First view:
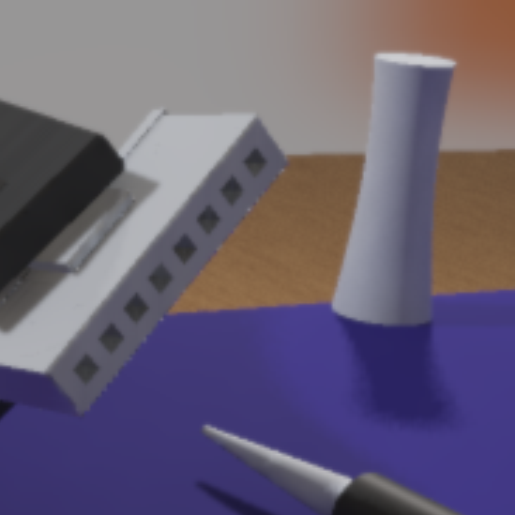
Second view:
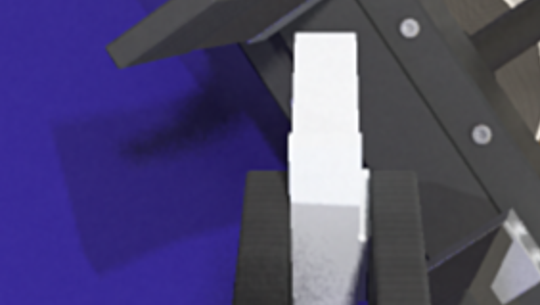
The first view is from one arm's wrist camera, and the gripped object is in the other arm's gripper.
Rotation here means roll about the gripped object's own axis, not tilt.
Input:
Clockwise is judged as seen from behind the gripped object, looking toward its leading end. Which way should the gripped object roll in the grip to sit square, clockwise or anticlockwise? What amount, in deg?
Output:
0°
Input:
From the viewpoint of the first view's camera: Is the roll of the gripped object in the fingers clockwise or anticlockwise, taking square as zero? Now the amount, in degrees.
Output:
0°
